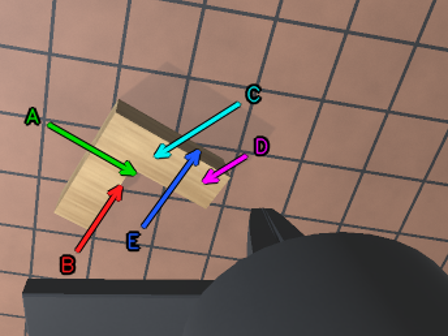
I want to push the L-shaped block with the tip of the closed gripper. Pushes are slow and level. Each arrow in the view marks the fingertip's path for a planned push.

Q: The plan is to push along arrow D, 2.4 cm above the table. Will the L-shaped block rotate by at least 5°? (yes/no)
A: yes
